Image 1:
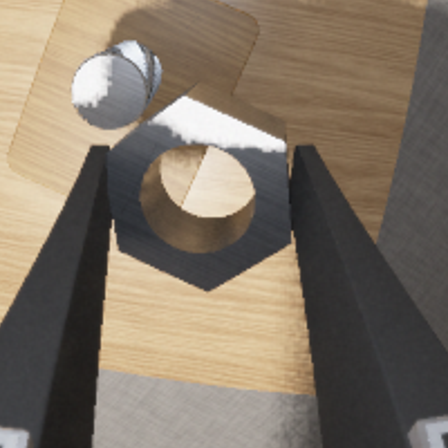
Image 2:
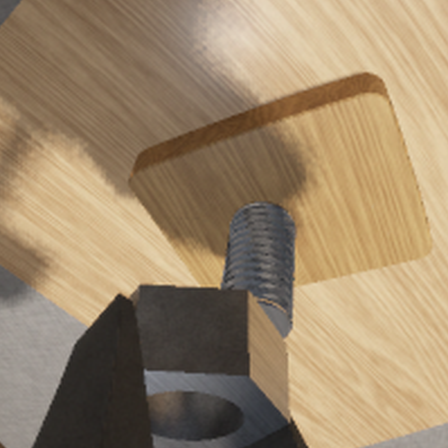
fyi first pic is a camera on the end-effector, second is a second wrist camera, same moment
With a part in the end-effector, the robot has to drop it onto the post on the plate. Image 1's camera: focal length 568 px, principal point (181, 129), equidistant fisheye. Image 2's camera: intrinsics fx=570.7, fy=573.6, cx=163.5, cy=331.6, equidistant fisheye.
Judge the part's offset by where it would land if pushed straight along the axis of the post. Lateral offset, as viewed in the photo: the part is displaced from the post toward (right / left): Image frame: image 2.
Left
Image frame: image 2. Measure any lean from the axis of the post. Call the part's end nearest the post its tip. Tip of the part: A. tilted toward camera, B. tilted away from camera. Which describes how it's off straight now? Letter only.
A
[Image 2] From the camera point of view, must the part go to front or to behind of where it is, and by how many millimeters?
To behind, 29.6 mm
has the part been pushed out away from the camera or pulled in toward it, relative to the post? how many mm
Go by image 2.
pulled in toward the camera, 29.6 mm
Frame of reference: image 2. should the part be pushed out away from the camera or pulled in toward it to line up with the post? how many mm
pushed out away from the camera, 29.6 mm
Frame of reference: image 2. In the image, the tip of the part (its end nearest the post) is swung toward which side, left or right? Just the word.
left
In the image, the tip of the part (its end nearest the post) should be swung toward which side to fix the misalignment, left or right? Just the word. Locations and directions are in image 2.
right
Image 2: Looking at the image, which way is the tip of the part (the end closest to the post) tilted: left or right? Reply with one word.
left
